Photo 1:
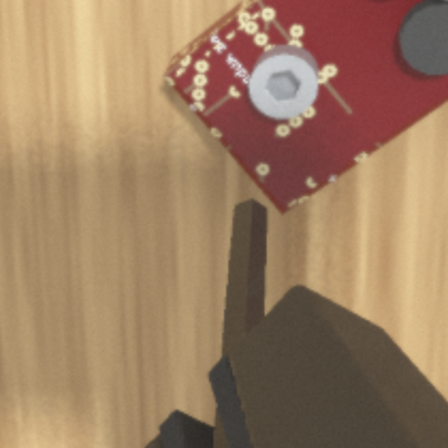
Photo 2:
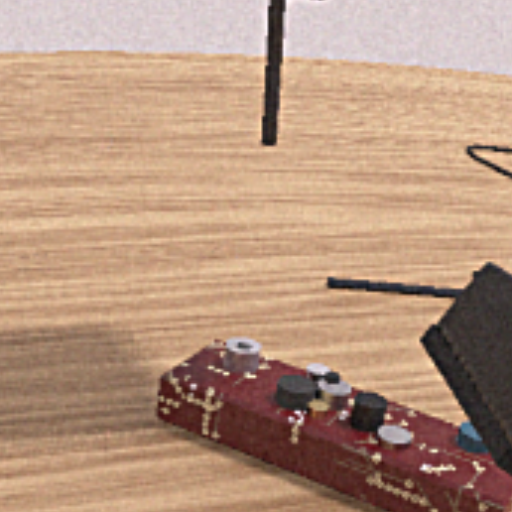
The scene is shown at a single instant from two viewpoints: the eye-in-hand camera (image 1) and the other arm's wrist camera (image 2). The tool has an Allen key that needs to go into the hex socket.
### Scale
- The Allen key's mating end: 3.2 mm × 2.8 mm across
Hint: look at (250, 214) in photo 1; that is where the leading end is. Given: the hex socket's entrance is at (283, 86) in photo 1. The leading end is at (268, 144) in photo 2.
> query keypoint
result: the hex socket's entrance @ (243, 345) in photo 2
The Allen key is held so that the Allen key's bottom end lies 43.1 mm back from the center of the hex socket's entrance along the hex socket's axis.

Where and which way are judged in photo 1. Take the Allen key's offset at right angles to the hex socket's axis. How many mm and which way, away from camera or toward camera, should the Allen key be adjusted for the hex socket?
1 mm away from the camera.

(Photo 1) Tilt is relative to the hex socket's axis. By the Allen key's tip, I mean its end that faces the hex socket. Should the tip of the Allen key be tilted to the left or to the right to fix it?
The tip should be tilted to the right.

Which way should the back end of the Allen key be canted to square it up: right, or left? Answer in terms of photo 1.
It should be canted left.

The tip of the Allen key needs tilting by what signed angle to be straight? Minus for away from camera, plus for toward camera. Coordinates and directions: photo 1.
-3°

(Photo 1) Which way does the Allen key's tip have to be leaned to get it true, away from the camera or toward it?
Away

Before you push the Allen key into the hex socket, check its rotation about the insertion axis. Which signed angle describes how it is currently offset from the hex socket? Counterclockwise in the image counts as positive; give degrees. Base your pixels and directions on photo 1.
+14°

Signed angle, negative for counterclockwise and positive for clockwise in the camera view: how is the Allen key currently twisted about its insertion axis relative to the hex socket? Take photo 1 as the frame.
-14°
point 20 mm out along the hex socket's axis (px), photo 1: (273, 140)
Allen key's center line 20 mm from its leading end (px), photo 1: (243, 327)
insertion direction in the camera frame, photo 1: [0.30, -0.40, 0.87]
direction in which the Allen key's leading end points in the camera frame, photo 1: [0.25, -0.46, 0.86]
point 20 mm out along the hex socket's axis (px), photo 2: (254, 256)
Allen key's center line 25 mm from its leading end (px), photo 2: (276, 18)
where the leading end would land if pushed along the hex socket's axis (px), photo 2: (245, 343)
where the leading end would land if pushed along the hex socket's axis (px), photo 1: (277, 80)

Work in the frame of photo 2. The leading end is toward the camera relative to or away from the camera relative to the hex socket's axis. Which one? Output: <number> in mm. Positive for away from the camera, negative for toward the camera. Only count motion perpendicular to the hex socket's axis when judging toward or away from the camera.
1

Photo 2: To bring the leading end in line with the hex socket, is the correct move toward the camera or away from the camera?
toward
